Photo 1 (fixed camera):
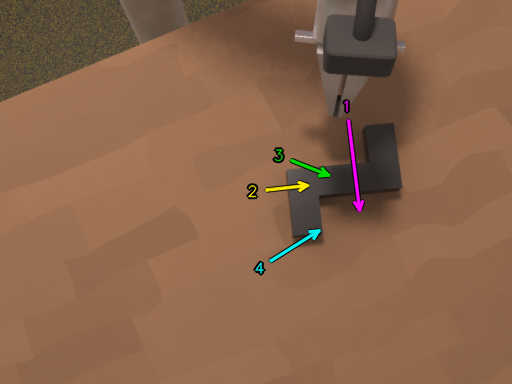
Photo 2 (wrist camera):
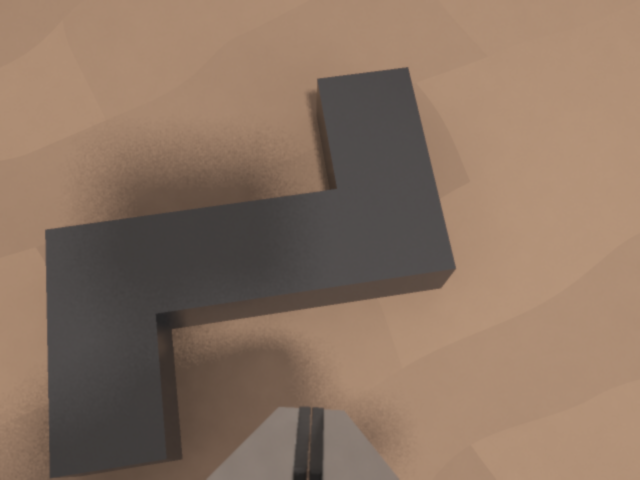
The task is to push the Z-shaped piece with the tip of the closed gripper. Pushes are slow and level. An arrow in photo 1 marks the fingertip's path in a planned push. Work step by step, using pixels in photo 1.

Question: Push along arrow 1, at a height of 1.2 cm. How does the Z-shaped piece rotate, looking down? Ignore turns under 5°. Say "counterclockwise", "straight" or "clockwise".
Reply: Center of mass: (343, 180)
Path: (348, 120) to (359, 209)
Looking along the push, its line passes 1.3 cm left of the center of mass.
Pushing on the left turns it clockwise.
Answer: clockwise
